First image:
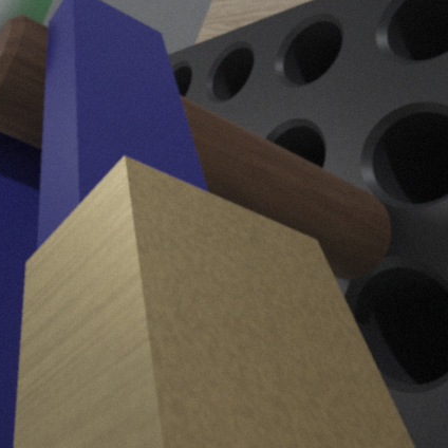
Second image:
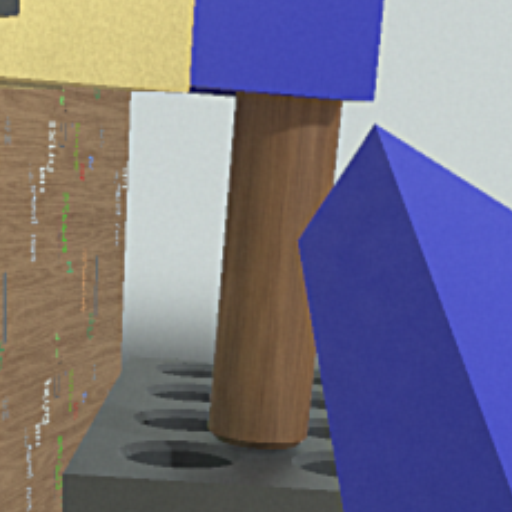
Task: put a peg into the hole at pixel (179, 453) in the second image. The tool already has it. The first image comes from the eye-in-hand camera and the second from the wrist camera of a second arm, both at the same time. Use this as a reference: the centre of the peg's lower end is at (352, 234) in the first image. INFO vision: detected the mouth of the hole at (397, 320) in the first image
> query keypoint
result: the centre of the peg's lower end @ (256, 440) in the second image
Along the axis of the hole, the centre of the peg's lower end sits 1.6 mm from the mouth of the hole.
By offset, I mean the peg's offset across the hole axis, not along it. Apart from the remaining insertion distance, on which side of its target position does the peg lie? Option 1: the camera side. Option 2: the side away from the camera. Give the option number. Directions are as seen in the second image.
2
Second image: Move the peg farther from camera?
No
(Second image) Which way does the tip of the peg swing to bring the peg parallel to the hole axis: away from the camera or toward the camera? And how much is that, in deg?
0.3° away
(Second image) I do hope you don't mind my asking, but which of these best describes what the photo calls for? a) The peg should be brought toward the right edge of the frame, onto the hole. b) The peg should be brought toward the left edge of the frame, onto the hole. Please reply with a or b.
b
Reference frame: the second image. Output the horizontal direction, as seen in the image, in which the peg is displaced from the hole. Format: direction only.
right
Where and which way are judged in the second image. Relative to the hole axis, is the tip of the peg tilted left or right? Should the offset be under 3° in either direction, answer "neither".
neither
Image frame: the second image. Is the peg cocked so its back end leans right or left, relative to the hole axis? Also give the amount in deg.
1.4° right
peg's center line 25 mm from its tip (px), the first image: (282, 201)
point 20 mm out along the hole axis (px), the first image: (336, 296)
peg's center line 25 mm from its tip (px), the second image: (266, 335)
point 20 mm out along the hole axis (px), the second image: (184, 367)
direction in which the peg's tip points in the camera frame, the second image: [-0.08, 0.95, 0.31]
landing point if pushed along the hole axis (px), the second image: (256, 446)
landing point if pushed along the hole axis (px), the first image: (356, 236)
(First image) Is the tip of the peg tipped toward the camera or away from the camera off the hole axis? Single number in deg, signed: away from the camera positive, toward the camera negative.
-0.5
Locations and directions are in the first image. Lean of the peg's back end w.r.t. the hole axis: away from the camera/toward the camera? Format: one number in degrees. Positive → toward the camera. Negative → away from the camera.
-0.5
